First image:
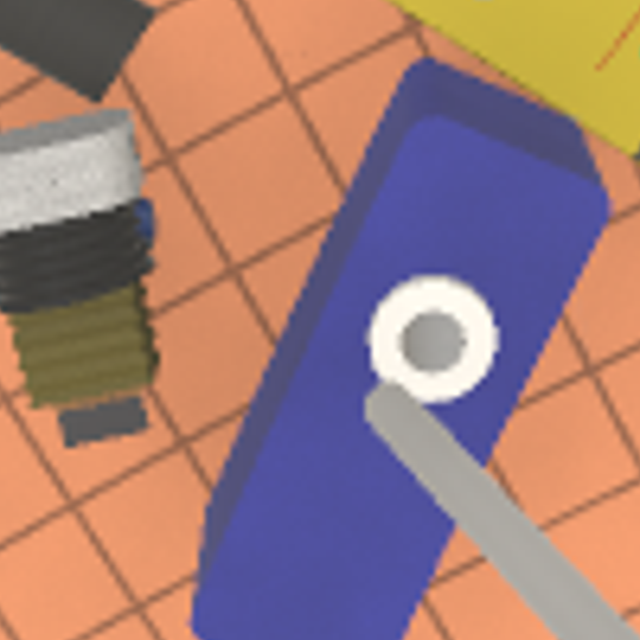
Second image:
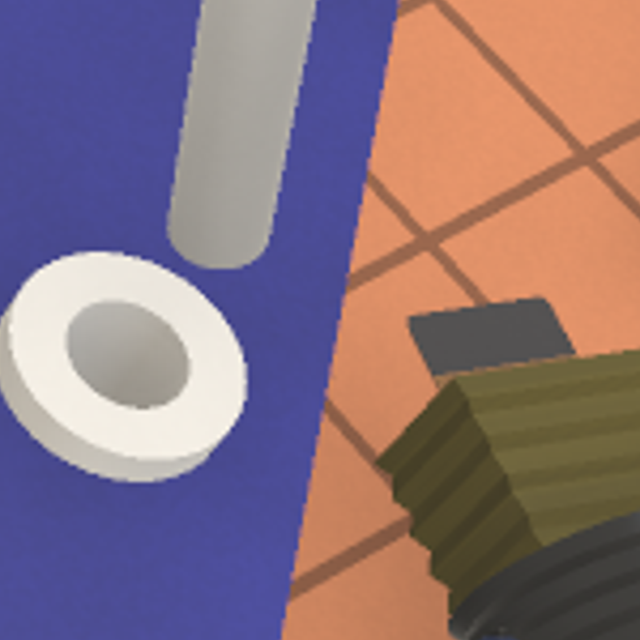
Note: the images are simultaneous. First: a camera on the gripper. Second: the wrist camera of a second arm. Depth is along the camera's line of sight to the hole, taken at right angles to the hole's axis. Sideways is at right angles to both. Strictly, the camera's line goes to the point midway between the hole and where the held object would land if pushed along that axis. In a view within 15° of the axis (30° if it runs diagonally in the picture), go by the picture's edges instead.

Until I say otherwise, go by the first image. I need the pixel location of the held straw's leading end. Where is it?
(388, 405)
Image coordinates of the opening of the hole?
(432, 342)
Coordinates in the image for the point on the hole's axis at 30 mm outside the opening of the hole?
(440, 415)
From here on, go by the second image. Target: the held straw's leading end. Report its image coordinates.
(218, 229)
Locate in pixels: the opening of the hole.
(127, 354)
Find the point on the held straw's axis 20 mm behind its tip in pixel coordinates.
(247, 62)
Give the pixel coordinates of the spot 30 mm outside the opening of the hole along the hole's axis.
(309, 114)
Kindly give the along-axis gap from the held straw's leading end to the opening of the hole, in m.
0.006 m
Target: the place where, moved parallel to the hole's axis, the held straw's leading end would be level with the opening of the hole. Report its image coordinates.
(185, 272)
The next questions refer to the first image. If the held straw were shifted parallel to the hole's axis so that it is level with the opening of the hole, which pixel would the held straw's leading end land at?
(387, 391)
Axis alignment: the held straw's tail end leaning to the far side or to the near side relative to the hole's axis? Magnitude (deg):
far side, 4°
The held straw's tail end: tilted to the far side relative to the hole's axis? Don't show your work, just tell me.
yes
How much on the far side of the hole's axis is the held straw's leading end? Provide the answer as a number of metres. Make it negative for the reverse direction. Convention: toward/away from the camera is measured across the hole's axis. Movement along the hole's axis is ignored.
0.007
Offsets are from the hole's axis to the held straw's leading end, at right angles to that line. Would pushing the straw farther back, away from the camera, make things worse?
Yes
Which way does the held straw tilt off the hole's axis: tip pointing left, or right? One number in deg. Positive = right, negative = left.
-17
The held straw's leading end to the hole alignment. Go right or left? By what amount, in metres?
right, 0.007 m
